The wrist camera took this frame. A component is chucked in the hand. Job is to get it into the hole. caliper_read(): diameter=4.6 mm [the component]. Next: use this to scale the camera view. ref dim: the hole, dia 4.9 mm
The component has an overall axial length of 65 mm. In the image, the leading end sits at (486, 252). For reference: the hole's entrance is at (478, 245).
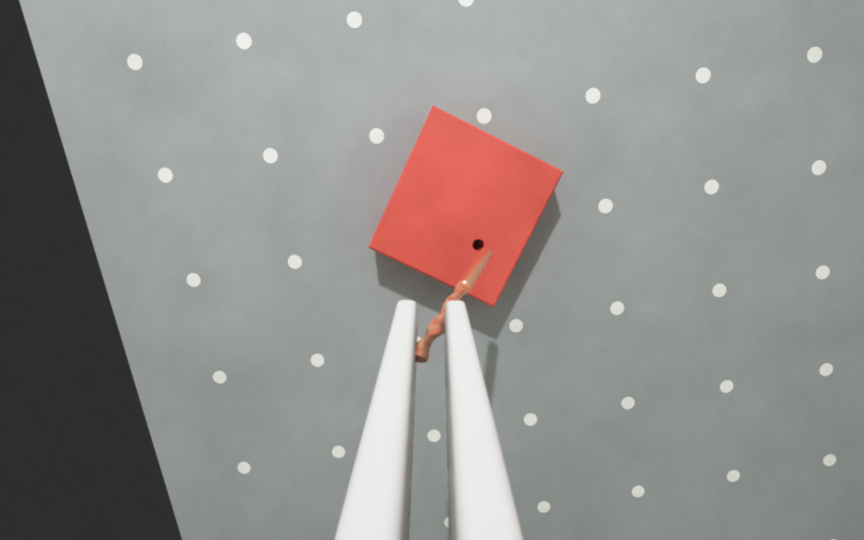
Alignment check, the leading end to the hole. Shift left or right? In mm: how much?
0.2 mm left

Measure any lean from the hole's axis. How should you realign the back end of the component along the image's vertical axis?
Tilt it up

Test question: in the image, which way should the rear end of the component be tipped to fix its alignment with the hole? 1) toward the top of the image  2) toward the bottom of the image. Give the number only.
1

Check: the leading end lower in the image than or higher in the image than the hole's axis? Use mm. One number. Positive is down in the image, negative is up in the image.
1.5

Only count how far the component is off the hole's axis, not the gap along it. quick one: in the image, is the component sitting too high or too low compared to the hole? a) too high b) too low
b

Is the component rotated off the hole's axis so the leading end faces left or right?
Right

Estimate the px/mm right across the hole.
2.3

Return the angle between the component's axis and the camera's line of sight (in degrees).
26

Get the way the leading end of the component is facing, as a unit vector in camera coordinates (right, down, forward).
[0.36, -0.42, 0.84]

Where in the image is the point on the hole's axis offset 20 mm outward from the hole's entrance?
(484, 248)

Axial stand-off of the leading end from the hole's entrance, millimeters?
Hard to tell when looking along the axis: roughly 18 to 35 mm. A side view would settle it.

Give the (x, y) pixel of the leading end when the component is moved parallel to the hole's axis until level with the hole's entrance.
(478, 248)

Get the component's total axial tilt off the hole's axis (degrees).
28
